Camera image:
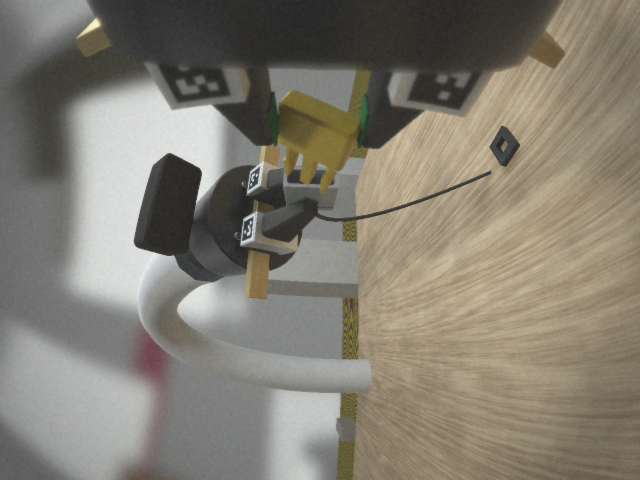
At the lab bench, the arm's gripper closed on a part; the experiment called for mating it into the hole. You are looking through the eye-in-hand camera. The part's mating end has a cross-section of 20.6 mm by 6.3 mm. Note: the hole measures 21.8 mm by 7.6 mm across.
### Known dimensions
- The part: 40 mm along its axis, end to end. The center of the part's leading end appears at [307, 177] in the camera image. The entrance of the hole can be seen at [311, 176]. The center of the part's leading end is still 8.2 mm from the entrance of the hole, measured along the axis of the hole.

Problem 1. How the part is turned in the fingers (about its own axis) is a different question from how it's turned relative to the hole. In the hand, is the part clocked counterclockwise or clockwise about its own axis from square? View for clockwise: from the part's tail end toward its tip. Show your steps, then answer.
Across its tip, its midline runs from [288, 168] to [327, 188]
Square in the fingers, that would run from [285, 176] to [329, 179]
So it's rolled about 26° clockwise
Answer: clockwise

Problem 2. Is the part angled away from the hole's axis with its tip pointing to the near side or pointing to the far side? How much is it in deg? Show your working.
If it were straight, the part would be seen about 30° from end-on
It's seen about 30° from end-on
Its tail end leans 30 - 30 = 0°
Answer: 0°

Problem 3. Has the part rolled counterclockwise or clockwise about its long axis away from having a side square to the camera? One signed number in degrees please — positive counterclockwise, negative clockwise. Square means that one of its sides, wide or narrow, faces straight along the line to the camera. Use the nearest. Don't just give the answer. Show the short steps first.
Across its tip, its midline runs from [288, 168] to [327, 188]
Square to the camera, that would run from [285, 173] to [329, 182]
So it's rolled about 19° clockwise
Answer: -19

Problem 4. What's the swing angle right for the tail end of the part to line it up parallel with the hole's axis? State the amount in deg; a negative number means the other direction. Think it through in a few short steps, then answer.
Tip at [307, 177]
30 mm back along its center line: [316, 132]
If it were straight, that would be at [307, 131]
The difference has a component of 8.8 px right
At about 3.18 px/mm, that's 8.8 / 3.18 = 2.8 mm
Its tail end leans asin(2.8 / 30) = 5° that way, so its tip points left
Answer: -5

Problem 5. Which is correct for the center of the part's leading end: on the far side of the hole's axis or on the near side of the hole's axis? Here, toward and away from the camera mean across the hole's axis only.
near side

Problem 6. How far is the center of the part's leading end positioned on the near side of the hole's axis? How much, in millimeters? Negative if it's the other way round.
5.3

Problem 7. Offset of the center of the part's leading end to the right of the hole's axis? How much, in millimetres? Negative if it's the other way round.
-1.6

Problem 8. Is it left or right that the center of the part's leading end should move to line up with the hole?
right

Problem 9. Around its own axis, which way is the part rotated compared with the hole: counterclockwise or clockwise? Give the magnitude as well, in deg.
26° clockwise

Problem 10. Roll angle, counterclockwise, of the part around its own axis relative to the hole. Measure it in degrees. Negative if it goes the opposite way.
-26
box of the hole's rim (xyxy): [287, 169, 335, 184]
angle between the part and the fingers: 7°
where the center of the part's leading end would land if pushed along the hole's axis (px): [307, 187]
